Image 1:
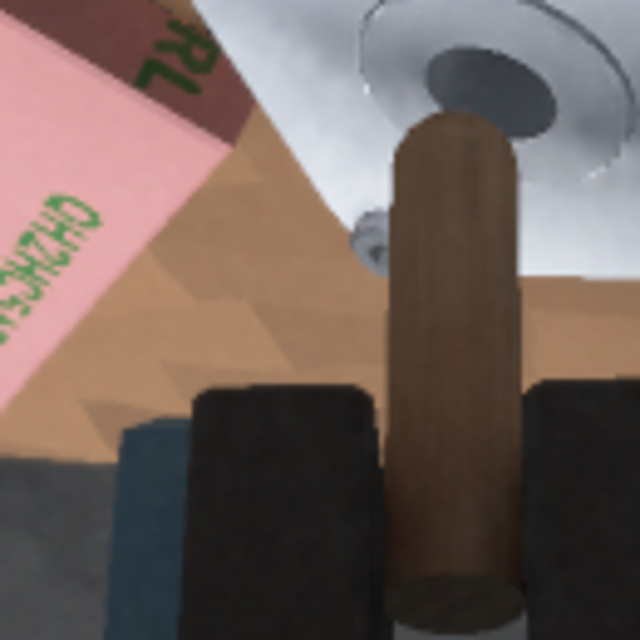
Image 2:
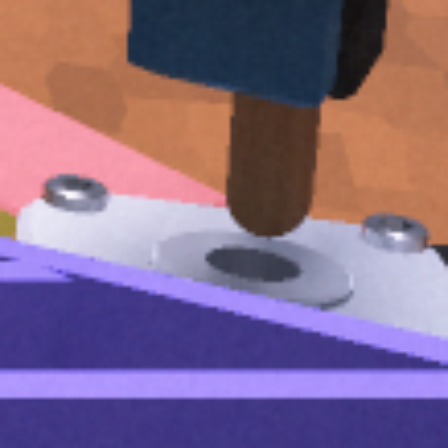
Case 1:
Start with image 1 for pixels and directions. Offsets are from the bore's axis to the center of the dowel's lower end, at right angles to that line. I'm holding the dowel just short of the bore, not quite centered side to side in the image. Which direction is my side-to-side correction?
Rightward.
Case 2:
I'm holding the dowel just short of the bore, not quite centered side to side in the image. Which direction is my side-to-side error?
Leftward.
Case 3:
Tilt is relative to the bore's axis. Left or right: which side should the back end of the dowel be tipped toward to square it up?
Left
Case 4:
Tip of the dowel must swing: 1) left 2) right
2
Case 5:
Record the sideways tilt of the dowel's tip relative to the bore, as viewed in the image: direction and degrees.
Left, 18°
